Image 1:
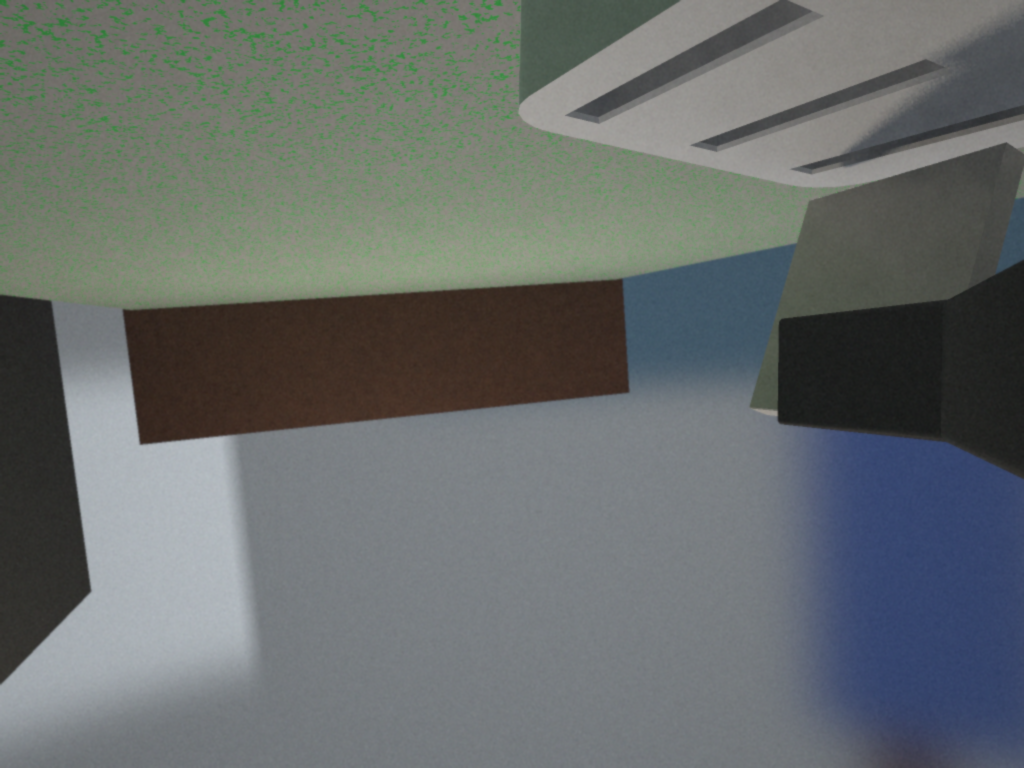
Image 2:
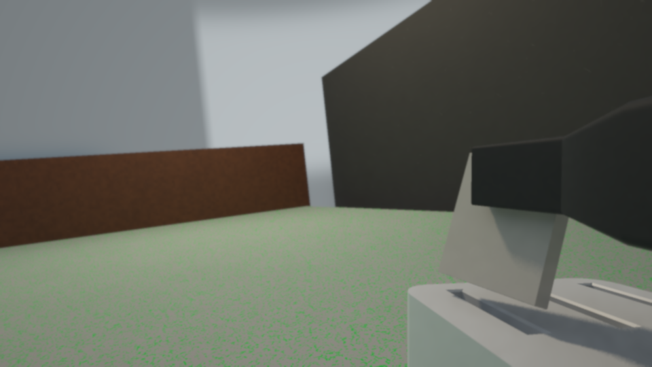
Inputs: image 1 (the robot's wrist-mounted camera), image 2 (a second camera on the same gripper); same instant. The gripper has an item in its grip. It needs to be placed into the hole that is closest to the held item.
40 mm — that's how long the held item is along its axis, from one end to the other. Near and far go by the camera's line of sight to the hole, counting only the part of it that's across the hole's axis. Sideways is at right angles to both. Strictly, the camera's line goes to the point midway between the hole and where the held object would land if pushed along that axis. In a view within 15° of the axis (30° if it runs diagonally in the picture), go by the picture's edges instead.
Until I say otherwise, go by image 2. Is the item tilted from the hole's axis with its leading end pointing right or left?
Left

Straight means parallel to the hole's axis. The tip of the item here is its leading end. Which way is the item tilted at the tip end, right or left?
Left

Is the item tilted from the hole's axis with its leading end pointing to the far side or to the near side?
Near side

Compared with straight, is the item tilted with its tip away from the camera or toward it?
It's tilted with its tip toward the camera.

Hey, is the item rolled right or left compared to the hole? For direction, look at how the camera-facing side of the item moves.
Right

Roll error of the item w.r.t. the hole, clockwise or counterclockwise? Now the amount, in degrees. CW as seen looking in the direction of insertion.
Counterclockwise, 10°
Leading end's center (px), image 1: [902, 180]
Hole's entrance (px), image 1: [902, 144]
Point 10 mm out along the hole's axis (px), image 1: [900, 209]
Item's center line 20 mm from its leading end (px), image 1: [869, 298]
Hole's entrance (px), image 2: [489, 307]
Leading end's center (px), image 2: [484, 287]
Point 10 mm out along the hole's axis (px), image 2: [489, 270]
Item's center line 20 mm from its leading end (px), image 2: [502, 217]
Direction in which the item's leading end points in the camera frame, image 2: [-0.30, 0.95, -0.11]
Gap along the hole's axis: 5.2 mm
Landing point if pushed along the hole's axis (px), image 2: [484, 307]
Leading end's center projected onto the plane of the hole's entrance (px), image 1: [903, 147]
